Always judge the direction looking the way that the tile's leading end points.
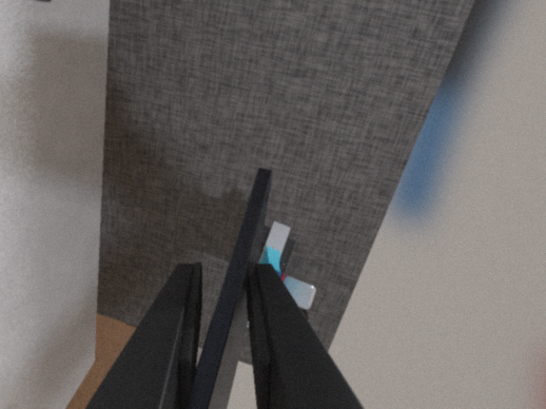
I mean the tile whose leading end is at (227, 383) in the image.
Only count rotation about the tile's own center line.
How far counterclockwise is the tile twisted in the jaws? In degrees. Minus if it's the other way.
-16
